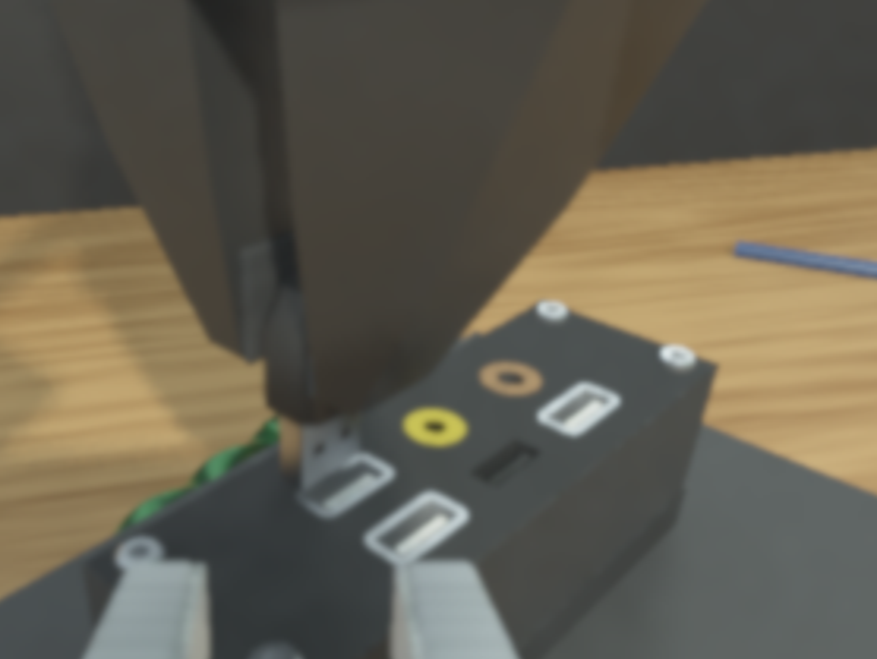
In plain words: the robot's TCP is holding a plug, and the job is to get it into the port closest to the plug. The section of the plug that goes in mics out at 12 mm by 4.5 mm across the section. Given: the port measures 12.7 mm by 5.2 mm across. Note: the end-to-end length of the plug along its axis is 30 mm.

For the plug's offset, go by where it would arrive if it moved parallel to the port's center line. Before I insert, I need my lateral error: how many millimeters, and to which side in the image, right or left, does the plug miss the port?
3.6 mm, left

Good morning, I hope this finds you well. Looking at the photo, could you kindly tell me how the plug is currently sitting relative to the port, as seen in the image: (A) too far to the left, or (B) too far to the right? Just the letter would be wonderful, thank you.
A

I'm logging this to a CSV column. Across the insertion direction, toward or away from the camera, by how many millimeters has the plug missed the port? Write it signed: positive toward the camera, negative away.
-2.0

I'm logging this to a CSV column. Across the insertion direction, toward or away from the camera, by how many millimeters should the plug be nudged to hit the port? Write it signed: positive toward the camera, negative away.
2.0
